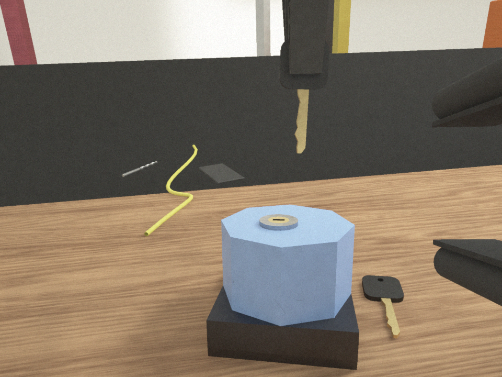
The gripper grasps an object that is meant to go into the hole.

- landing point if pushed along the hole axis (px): (297, 222)
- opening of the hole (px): (278, 219)
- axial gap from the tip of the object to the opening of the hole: 38.9 mm
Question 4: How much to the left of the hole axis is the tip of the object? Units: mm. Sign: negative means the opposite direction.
-10.7
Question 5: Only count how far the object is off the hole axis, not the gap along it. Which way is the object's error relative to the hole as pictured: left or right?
Right
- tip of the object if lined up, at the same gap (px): (279, 152)
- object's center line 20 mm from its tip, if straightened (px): (299, 115)
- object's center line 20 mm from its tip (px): (301, 115)
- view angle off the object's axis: 83°
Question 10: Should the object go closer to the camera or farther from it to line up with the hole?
Farther
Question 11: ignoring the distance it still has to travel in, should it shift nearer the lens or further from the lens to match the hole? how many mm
further from the lens, 3.8 mm
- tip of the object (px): (298, 153)
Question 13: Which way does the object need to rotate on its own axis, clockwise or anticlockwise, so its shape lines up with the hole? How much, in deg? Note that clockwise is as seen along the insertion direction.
Hard to tell from this view: probably between 44° clockwise and 3° clockwise. I'd look again from closer, or from another side.
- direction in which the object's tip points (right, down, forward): [-0.03, 0.97, 0.22]
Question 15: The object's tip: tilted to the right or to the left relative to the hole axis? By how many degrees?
left, 2°
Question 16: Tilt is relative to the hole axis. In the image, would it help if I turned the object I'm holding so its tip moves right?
Yes
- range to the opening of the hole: 21.8 cm
